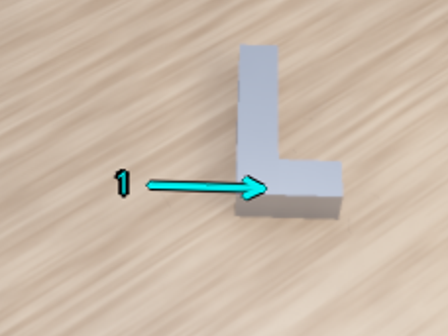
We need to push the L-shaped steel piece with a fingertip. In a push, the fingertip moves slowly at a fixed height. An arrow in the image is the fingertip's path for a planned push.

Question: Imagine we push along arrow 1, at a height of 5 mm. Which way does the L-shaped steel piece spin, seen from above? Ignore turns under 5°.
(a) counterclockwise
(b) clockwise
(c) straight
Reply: a
